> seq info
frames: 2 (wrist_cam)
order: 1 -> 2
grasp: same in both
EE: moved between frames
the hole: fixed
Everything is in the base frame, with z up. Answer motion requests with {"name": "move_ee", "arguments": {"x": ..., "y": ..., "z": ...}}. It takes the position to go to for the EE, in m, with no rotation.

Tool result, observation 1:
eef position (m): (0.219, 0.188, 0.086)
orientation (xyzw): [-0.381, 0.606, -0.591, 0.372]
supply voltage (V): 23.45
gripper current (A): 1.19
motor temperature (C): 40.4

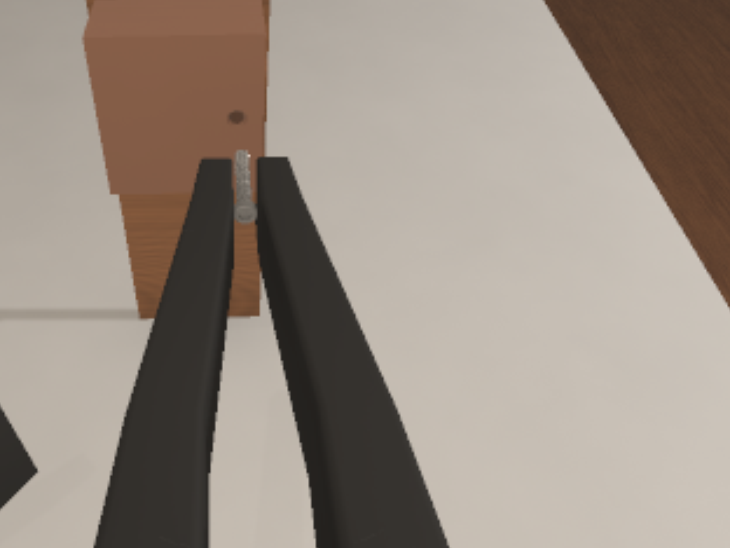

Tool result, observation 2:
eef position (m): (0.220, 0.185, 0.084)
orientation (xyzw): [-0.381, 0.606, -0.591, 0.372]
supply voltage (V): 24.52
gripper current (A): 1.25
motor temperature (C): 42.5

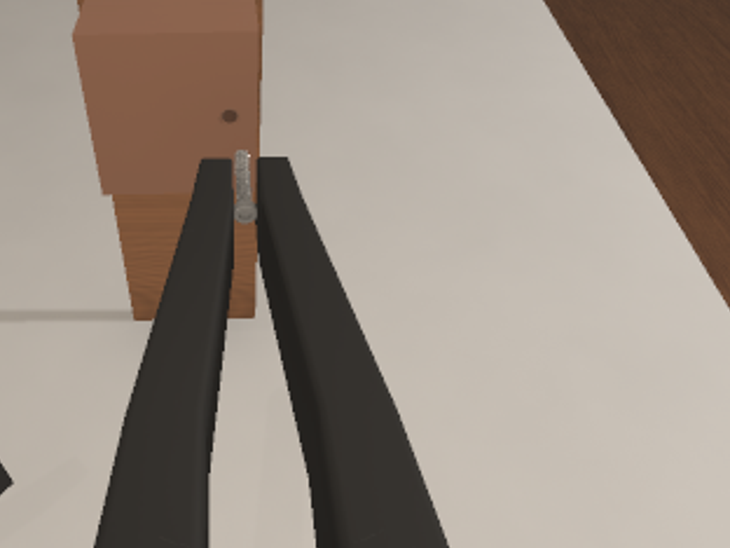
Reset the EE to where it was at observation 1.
{"name": "move_ee", "arguments": {"x": 0.219, "y": 0.188, "z": 0.086}}
